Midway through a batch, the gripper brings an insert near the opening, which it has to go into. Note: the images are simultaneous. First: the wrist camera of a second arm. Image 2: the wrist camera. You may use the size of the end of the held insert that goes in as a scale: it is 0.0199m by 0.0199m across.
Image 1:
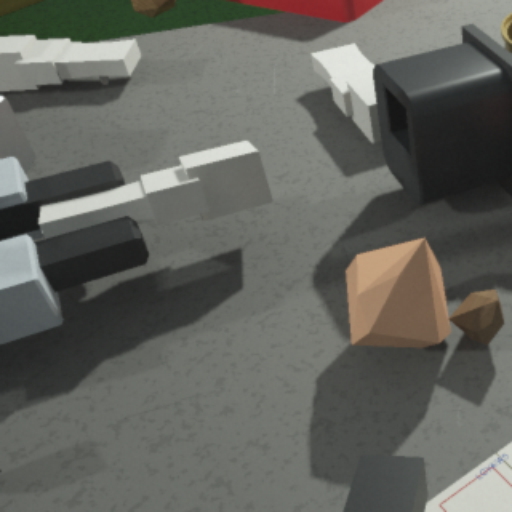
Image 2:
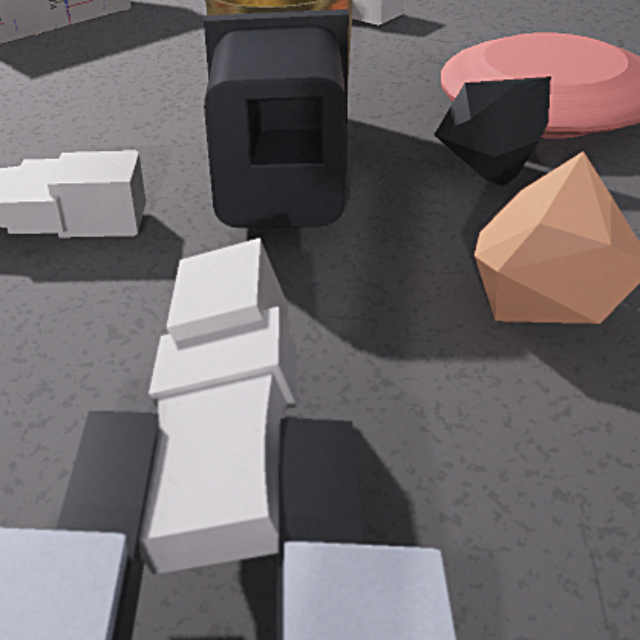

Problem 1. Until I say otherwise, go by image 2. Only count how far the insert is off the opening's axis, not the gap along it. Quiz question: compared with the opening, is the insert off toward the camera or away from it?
Away from it

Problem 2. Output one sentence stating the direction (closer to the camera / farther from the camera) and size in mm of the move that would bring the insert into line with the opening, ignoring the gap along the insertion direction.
Move it 13.2 mm closer to the camera.

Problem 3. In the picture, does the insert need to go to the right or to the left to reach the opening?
It needs to go to the right.

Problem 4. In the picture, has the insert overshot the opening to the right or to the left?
It has overshot to the left.

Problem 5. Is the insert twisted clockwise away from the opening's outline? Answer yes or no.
No

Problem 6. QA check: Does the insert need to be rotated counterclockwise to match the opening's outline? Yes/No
No

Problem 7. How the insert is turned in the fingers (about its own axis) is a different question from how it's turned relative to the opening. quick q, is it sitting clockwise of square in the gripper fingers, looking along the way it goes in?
no

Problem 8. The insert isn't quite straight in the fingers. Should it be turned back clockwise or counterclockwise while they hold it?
It should be turned back clockwise, 20 degrees.
